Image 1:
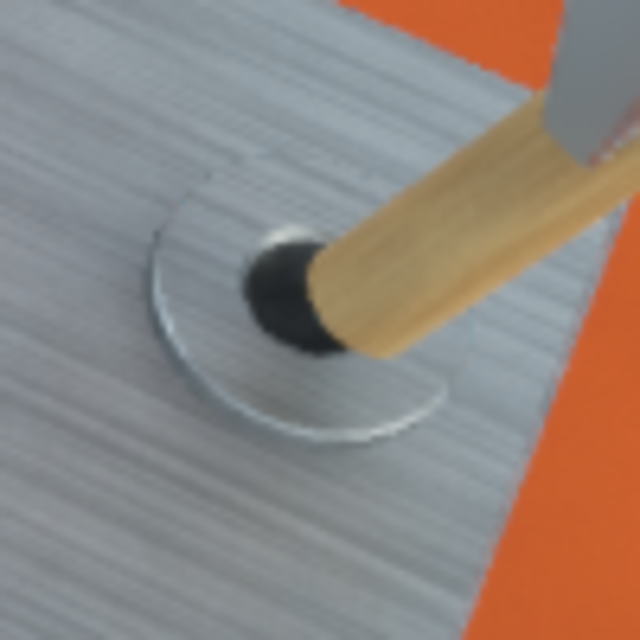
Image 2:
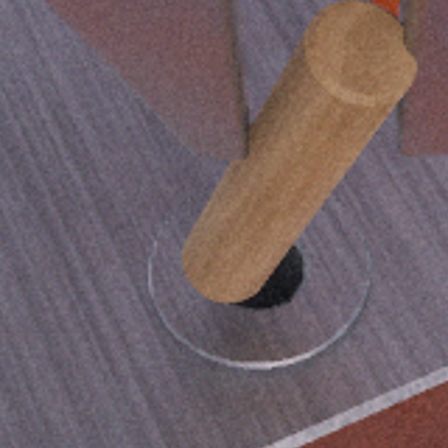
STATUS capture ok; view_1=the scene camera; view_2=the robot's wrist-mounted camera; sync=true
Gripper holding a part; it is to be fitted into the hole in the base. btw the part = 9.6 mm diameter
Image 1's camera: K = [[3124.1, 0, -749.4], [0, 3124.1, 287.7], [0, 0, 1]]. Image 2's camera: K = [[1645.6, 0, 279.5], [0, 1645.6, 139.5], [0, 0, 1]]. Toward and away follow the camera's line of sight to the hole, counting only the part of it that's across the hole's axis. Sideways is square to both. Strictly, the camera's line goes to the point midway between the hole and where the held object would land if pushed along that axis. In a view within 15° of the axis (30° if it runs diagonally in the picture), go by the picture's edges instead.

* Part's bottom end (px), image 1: (355, 305)
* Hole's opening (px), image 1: (313, 292)
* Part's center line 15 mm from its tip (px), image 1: (491, 210)
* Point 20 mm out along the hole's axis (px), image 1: (407, 164)
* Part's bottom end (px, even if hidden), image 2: (224, 262)
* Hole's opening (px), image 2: (259, 265)
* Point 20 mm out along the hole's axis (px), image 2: (250, 169)
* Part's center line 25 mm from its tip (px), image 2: (281, 174)
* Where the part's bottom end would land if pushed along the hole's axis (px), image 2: (228, 297)
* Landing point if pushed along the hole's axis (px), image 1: (320, 351)
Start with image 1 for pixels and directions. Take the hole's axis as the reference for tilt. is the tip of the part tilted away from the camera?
no
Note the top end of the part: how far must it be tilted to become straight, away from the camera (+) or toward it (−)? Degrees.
-14°
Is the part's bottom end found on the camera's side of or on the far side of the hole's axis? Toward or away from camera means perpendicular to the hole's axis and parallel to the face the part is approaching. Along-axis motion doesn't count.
Camera's side
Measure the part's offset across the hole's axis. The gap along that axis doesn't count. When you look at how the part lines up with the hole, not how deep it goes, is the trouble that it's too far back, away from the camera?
No
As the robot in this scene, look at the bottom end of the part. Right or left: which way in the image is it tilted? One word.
left
